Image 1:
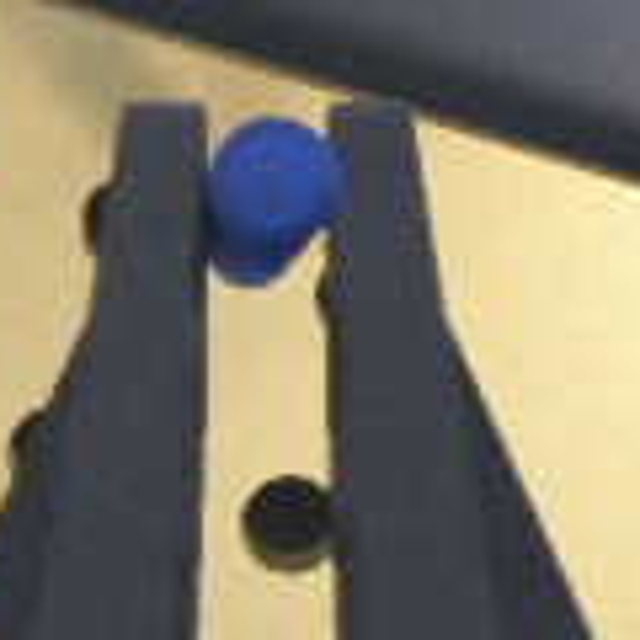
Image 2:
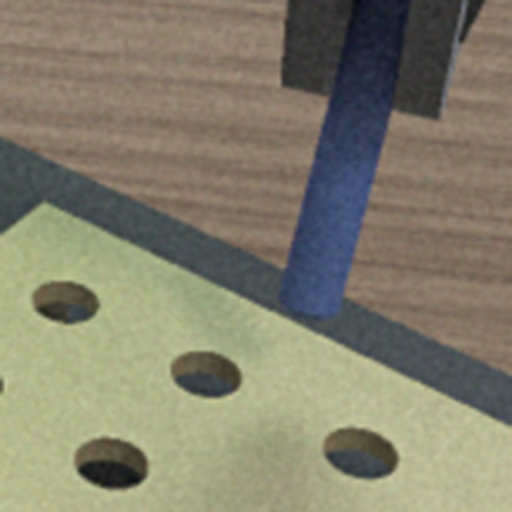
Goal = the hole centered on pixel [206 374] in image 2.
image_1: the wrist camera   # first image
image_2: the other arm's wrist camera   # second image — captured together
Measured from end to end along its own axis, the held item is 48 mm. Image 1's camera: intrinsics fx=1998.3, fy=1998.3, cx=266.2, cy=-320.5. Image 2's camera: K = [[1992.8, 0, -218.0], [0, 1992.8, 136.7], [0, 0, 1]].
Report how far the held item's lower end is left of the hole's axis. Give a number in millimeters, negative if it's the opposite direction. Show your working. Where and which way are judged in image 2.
Tip at (305, 313), hole at (206, 374)
Gap along the axis ≈ 10.1 mm
Pushed straight in, it lands at (291, 383)
Its miss has a component of 85.9 px right
Scale that way ≈ 9.31 px/mm
Offset = 85.9 / 9.31 = 9.2 mm
Answer: -9.2
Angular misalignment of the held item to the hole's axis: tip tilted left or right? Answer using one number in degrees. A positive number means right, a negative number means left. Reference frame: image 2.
-4
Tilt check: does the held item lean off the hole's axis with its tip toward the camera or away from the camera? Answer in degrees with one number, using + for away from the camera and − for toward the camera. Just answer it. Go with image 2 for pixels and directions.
-23
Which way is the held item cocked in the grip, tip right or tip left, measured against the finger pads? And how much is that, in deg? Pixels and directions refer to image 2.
2 degrees left
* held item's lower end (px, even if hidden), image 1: (249, 242)
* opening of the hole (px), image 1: (130, 225)
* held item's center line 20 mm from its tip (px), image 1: (257, 222)
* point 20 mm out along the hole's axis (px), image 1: (114, 328)
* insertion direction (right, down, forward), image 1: [-0.01, -0.07, 1.00]
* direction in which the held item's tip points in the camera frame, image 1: [-0.03, 0.33, 0.94]
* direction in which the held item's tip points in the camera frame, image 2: [-0.18, 0.95, 0.23]
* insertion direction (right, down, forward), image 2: [-0.01, 0.82, 0.57]
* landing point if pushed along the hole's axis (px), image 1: (249, 196)
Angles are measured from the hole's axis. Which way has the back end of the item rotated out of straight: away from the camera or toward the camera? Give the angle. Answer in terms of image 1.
Toward the camera, 23°
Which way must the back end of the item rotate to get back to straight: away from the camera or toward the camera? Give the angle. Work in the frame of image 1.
Away from the camera, 23°
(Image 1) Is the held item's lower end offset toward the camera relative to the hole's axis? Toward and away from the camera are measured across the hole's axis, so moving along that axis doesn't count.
yes
